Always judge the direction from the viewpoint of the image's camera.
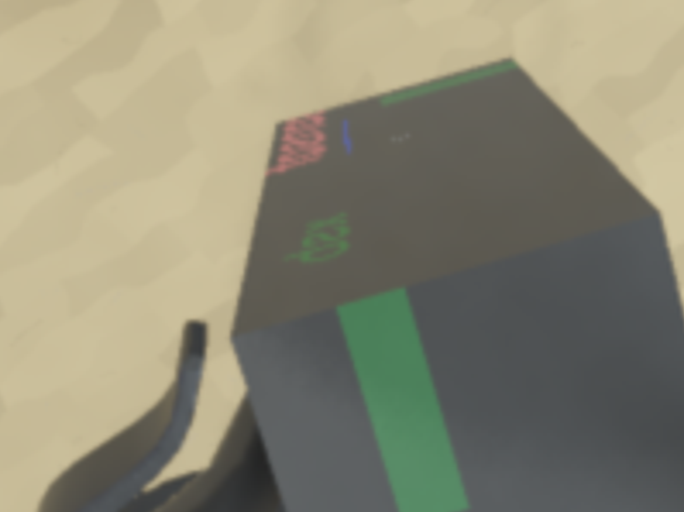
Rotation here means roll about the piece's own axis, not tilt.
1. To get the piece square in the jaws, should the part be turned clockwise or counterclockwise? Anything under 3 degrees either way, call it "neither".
Clockwise
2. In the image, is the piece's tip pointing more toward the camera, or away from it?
Away
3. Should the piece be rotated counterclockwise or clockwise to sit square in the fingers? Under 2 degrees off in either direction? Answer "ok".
Clockwise
